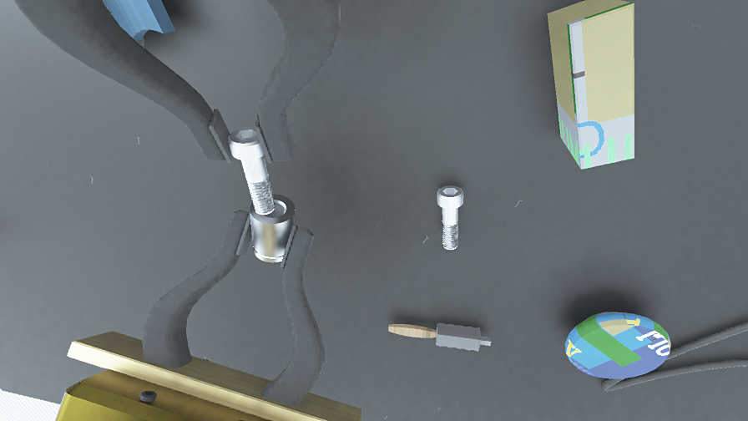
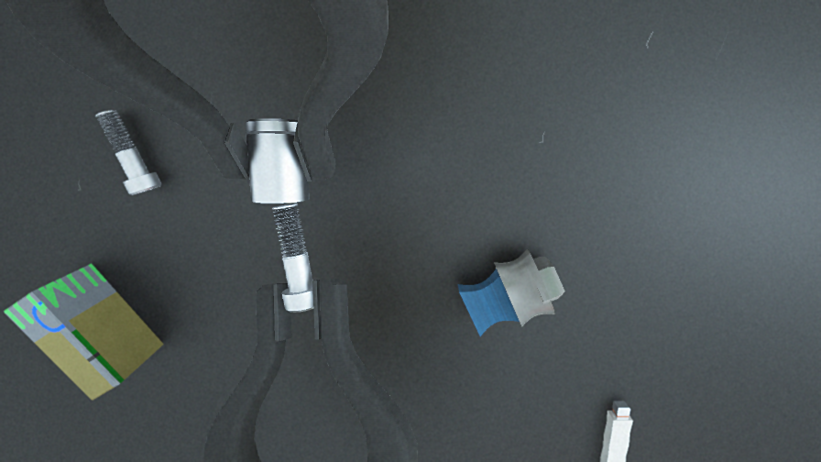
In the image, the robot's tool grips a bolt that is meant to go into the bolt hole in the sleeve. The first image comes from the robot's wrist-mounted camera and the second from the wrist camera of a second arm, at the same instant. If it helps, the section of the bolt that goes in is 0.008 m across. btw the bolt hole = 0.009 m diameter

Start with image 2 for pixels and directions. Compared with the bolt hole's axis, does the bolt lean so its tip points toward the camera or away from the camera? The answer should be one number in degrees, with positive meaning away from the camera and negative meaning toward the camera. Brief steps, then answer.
Tip at (284, 205)
30 mm back along its center line: (303, 297)
If it were straight, that would be at (290, 297)
The difference has a component of 2.4 px toward the camera
At about 1.05 px/mm, that's 2.4 / 1.05 = 2.3 mm
Its back end leans asin(2.3 / 30) = 4° that way, so its tip points away from the camera
So: 4

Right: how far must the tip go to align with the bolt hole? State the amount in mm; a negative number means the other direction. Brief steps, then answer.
Tip at (284, 205), bolt hole at (280, 199)
Gap along the axis ≈ 1.5 mm
Pushed straight in, it lands at (284, 200)
Its miss has a component of 3.8 px right
Scale that way ≈ 3.36 px/mm
Offset = 3.8 / 3.36 = 1.1 mm
So: -1.1

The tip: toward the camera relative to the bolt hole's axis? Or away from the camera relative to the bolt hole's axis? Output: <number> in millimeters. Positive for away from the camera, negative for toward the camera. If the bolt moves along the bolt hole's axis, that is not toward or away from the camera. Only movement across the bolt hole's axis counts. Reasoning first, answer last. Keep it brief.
Image 2: tip at (284, 205), bolt hole at (280, 199)
Image 1: tip at (265, 208), bolt hole at (272, 208)
Let g be the gap along the axis, d the offset away from image 2's camera, and s the offset to the right in image 2
s ≈ 1.1 mm
In image 2 it looks 1.8 mm out along the axis: 0.99 g - 0.1 d = 1.8
In image 1 it looks -2.9 mm across the axis (right is positive): 0.68 d - 0.73 s = -2.9
Solving: g = 1.5 mm, d = -3.1 mm
So: -3.1

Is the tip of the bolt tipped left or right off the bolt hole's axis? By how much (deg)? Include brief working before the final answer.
Tip at (284, 205)
30 mm back along its center line: (303, 297)
If it were straight, that would be at (290, 297)
The difference has a component of 13.0 px right
At about 3.24 px/mm, that's 13.0 / 3.24 = 4.0 mm
Its back end leans asin(4.0 / 30) = 8° that way, so its tip points left
So: left, 8 degrees
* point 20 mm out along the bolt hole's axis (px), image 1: (272, 168)
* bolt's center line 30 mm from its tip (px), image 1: (248, 142)
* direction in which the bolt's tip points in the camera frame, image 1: [-0.02, 0.74, 0.68]
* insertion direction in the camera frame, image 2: [0.00, -0.98, -0.19]
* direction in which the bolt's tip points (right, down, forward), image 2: [-0.15, -0.98, -0.15]
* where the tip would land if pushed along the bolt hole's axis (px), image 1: (265, 211)

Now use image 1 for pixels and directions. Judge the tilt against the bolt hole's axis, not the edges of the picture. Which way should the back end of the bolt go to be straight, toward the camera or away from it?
Toward the camera, by 2°.

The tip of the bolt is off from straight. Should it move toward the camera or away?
away

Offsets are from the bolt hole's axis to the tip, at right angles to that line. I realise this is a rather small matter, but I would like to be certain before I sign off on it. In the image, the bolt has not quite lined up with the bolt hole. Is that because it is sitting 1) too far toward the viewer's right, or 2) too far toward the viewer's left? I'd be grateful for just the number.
2
